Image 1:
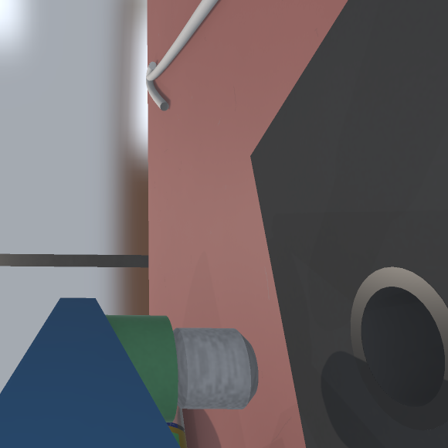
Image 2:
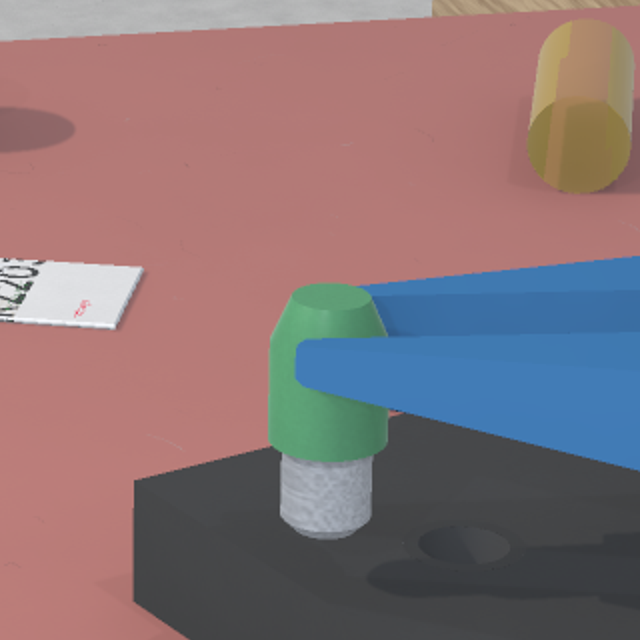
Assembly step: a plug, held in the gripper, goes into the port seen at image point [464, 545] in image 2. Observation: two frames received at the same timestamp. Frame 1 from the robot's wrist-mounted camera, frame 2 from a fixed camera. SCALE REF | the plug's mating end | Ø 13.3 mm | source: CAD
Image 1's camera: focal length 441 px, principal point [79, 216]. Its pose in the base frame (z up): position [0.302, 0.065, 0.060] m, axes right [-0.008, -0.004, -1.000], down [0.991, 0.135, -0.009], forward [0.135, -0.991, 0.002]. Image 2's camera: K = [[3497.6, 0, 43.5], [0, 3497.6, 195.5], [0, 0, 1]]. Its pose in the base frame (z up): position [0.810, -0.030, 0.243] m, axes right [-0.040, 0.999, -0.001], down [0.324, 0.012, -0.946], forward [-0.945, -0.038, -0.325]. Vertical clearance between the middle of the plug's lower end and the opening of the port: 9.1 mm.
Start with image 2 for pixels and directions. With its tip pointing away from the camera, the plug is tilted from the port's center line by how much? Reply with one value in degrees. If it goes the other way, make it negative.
0.0
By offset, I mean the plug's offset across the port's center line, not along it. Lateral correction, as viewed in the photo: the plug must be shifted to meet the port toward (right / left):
Right
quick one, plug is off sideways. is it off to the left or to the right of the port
to the left
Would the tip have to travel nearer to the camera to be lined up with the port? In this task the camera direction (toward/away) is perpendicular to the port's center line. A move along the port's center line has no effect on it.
no
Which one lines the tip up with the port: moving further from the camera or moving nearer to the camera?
further
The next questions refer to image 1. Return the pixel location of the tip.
[247, 367]
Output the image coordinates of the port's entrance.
[398, 344]
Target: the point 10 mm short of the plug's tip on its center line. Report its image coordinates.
[190, 367]
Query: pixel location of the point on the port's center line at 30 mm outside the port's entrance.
[149, 342]
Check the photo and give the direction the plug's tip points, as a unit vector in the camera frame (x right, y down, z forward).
[1.00, 0.01, 0.00]
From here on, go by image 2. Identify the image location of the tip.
[325, 526]
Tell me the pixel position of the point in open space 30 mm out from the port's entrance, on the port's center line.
[471, 360]
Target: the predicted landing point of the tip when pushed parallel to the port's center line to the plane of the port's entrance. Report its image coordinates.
[323, 582]
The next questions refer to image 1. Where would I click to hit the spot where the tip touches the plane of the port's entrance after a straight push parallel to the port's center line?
[300, 368]
